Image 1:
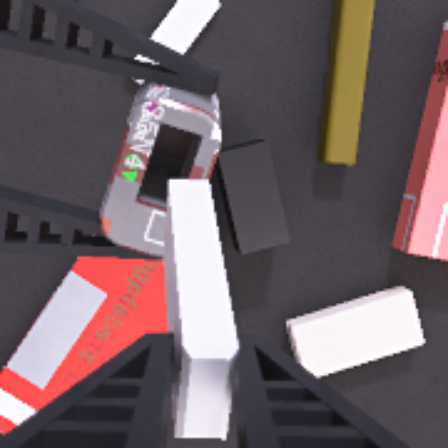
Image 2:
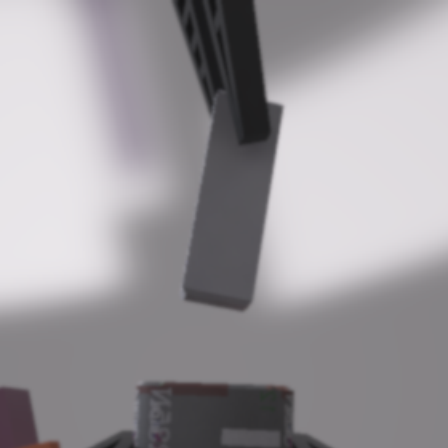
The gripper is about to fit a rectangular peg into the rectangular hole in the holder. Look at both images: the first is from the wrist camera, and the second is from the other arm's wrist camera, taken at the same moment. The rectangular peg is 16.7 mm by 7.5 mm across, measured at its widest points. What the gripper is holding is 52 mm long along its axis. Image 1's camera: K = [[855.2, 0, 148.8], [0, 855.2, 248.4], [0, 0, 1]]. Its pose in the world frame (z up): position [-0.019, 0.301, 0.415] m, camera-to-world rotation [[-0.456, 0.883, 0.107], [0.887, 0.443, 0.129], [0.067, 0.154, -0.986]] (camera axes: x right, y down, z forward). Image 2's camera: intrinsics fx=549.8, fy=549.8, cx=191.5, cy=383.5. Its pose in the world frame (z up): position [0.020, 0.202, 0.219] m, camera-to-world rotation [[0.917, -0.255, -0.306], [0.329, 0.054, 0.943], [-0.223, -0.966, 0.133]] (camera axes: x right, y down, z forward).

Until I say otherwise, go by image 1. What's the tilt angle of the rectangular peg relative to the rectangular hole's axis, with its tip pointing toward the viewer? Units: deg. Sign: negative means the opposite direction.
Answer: 8
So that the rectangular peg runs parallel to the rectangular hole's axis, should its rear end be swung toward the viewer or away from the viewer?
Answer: Toward
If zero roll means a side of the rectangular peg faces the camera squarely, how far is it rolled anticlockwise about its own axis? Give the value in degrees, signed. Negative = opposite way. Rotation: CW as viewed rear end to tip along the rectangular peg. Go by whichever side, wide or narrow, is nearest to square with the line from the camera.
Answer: -10
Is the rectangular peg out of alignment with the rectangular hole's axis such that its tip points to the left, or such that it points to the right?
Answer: Left
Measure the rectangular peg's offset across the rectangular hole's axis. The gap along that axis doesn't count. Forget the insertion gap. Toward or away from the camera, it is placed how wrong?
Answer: Too far away from the camera
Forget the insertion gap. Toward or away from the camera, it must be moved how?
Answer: Toward the camera
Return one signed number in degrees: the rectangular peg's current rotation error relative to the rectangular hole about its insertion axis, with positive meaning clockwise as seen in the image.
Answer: -14
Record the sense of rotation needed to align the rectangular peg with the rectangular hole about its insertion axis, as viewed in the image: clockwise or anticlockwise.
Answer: clockwise
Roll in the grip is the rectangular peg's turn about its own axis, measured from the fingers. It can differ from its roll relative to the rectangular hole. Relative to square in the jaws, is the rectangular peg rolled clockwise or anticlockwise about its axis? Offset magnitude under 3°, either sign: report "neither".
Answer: Clockwise
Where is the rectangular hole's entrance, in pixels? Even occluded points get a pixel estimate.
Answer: (168, 169)
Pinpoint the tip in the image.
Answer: (185, 216)
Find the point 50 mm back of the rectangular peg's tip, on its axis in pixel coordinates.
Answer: (204, 388)
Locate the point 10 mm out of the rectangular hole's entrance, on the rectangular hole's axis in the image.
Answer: (166, 185)
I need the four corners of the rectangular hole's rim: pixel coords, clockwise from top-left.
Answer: (160, 122), (203, 136), (175, 215), (135, 202)
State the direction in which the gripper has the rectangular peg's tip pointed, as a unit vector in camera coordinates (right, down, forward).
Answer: [-0.02, -0.52, 0.85]
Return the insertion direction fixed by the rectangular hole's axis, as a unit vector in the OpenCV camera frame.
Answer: [0.06, -0.39, 0.92]
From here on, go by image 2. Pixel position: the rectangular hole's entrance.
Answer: (201, 384)
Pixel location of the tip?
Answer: (214, 303)
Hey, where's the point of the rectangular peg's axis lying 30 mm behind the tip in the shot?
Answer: (234, 185)
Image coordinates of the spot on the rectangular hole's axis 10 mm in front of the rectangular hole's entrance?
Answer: (203, 341)
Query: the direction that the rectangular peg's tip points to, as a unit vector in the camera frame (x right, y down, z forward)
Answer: [-0.17, 0.98, -0.14]
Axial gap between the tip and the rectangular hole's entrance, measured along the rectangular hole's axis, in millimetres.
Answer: 20 mm
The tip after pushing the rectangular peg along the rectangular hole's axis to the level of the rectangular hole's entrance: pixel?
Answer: (211, 386)
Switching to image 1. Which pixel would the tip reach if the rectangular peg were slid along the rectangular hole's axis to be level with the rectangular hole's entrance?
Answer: (187, 183)
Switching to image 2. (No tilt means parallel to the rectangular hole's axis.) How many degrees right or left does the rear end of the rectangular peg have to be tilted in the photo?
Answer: 7° left.
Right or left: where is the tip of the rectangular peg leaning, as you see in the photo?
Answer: left
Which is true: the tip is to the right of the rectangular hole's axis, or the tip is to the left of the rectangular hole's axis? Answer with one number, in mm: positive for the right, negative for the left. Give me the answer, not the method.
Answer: 2
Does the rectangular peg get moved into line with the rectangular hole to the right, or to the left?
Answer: left
